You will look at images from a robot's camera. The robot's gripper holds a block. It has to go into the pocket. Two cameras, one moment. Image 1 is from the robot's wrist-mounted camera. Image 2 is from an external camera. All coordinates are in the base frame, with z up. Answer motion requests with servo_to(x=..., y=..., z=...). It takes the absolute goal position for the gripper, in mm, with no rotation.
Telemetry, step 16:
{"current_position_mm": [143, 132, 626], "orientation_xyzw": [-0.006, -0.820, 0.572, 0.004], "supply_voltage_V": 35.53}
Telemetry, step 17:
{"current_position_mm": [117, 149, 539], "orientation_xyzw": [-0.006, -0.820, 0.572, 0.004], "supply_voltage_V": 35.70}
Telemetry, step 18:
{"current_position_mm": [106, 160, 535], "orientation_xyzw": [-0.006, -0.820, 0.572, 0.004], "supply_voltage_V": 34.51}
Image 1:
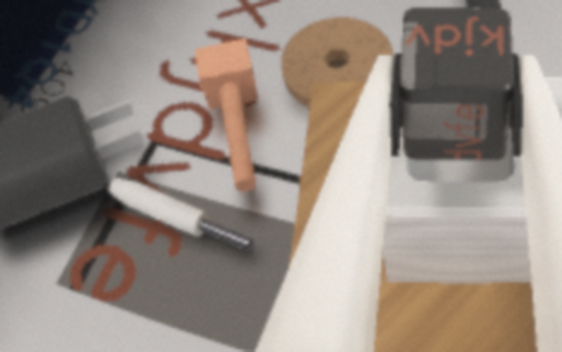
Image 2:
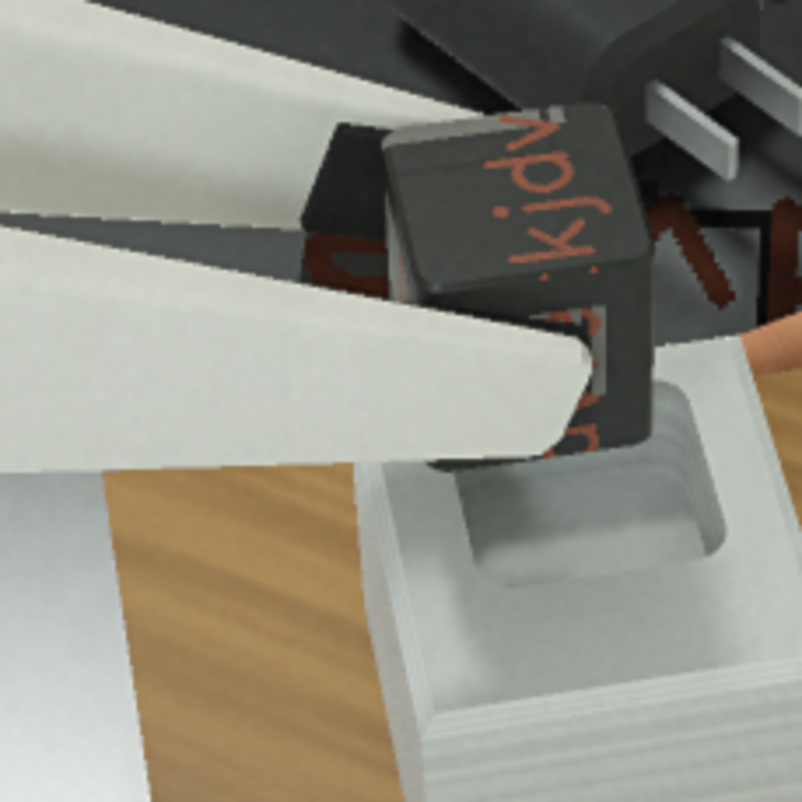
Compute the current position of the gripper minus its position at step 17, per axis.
[-11, 11, -4]

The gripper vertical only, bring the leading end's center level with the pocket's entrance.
servo_to(x=106, y=160, z=521)

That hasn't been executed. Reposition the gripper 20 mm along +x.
servo_to(x=126, y=160, z=535)
